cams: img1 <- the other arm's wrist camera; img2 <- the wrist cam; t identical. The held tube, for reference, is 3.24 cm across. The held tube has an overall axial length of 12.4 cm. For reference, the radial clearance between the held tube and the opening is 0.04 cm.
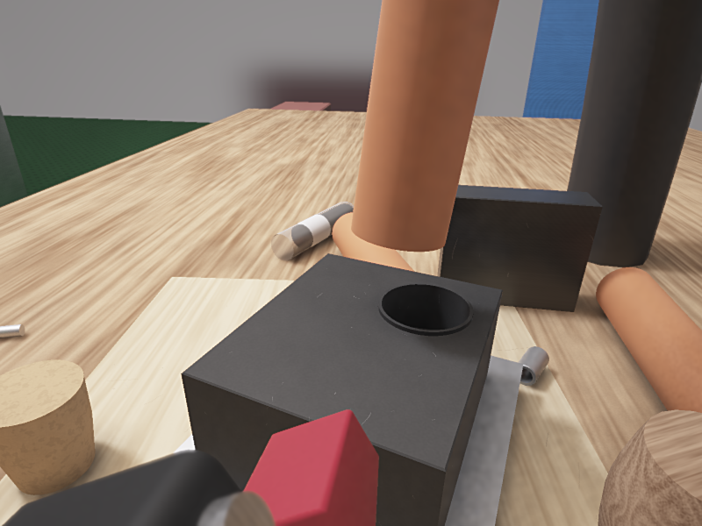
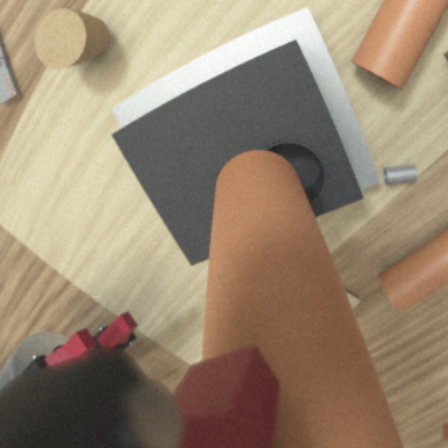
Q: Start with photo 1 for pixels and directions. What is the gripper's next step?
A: Tilt the held tube's rear end 5.9° to the left and 4.6° nearer to the camera, pivoting on its tip. Move the held tube 11.8 mm to the right and 5.8 mm further from the camera. Then push it straight in.
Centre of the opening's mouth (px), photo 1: (425, 305)
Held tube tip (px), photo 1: (397, 234)
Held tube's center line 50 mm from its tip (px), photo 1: (426, 77)
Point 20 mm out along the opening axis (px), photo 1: (430, 257)
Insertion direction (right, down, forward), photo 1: [-0.02, 0.90, 0.43]
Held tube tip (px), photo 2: (258, 190)
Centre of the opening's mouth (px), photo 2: (288, 177)
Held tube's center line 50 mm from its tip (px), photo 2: (268, 261)
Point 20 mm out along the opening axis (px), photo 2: (288, 193)
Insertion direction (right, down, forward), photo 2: [0.04, -0.49, 0.87]
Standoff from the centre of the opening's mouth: 30.4 mm
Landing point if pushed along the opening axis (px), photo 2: (262, 166)
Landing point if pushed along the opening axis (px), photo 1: (392, 310)
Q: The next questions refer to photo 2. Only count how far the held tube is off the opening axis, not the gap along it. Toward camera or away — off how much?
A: 4.4 mm toward the camera.
